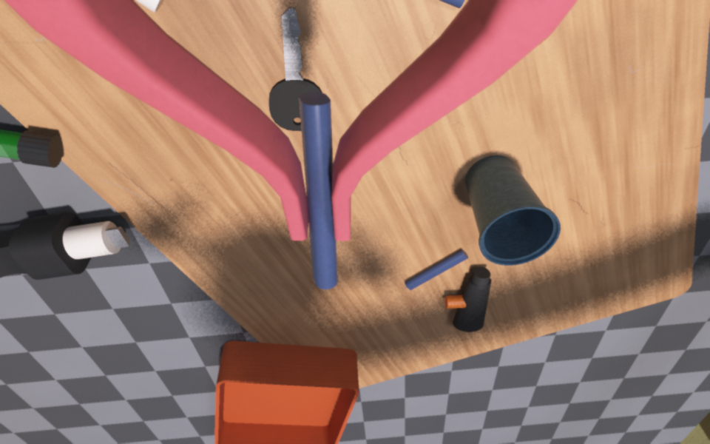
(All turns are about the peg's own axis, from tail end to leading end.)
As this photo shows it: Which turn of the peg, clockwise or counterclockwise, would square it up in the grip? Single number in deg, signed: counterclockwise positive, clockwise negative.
-19.1
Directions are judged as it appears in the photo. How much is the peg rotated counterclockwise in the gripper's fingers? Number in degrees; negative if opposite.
19.1
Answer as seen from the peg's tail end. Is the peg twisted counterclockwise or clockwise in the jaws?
counterclockwise
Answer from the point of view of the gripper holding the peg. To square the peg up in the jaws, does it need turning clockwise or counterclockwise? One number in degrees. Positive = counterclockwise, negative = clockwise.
-19.1
